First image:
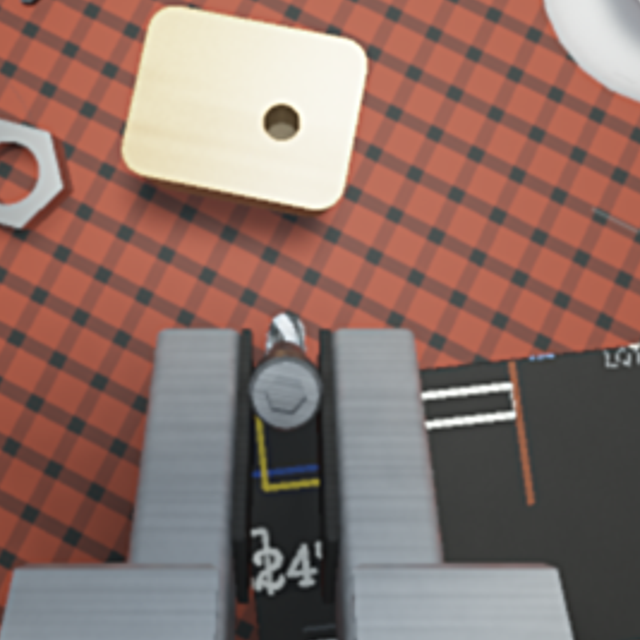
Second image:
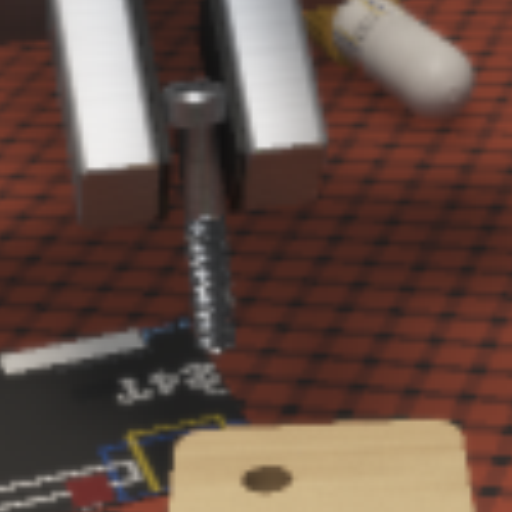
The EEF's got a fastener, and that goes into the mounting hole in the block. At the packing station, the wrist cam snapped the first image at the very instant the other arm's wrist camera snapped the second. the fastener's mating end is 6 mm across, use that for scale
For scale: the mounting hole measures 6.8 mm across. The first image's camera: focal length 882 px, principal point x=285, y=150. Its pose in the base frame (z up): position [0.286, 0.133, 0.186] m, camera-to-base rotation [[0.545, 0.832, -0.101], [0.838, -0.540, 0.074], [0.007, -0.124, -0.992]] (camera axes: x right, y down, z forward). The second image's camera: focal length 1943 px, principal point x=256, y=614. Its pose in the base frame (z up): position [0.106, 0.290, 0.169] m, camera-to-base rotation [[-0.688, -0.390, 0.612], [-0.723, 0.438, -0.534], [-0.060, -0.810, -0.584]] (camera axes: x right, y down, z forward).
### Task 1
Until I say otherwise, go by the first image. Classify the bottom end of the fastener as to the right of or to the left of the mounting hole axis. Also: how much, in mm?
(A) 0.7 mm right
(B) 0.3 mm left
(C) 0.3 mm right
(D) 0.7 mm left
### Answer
A
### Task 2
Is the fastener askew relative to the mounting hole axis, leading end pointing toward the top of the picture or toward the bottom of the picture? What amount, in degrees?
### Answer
Up, 7 degrees
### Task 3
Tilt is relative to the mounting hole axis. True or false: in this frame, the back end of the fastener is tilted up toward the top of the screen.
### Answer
False
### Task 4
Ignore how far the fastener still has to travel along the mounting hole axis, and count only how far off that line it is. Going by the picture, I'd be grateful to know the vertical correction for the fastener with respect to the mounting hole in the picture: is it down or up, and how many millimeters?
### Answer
Up, 35.4 mm
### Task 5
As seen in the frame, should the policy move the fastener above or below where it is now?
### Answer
Above
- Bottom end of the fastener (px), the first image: x=285, y=331
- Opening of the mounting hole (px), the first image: x=281, y=122
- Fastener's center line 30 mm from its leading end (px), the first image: x=285, y=379
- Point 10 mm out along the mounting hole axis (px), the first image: x=281, y=112
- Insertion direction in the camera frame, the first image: [-0.01, 0.12, 0.99]
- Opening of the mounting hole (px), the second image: x=267, y=479
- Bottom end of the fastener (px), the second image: x=216, y=344
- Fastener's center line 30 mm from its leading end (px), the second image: x=197, y=138
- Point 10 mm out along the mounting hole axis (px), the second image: x=262, y=412
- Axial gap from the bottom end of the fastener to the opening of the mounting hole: 1.8 mm
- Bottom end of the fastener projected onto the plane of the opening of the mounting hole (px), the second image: x=217, y=355
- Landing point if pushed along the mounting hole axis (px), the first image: x=285, y=330
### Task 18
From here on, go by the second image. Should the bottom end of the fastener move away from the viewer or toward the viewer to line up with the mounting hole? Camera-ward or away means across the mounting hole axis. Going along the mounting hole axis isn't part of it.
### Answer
Toward
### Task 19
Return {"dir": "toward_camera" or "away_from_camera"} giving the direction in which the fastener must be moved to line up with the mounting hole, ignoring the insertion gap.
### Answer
{"dir": "toward_camera"}
